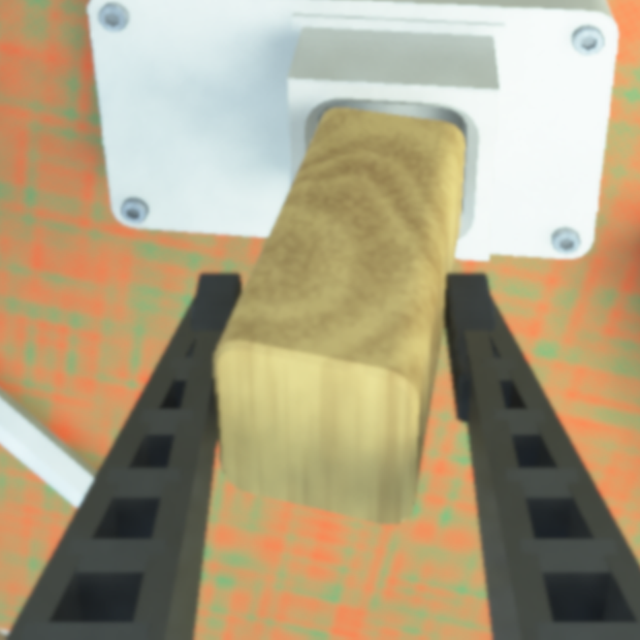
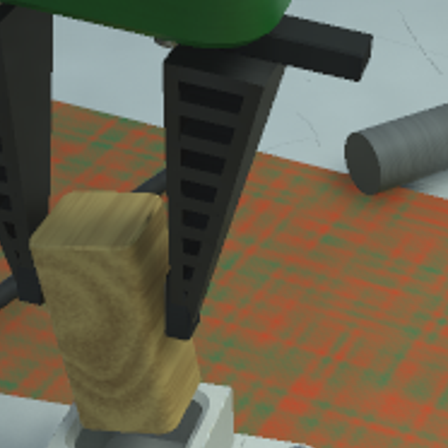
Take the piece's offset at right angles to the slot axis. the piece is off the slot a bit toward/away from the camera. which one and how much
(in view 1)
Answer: toward, 2.9 mm
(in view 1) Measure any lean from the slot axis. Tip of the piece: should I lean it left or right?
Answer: Left.
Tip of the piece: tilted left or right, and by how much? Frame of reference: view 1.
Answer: Right by 8°
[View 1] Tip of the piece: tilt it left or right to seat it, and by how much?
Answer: Left by 8°
